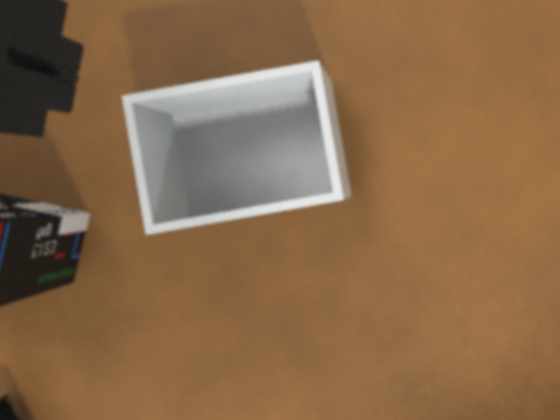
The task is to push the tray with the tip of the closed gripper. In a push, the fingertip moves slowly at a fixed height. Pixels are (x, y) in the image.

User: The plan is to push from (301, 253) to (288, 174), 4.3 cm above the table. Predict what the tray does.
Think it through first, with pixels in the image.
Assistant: In the image, it goes mostly up.
The center of mass is at (248, 150). Projected to the push's height, it's at (240, 149).
The push's line passes right of the center of mass.
Pushing up, right of the center of mass, turns it counterclockwise.
Answer: It slides, and turns counterclockwise by about 25° (seen from above).
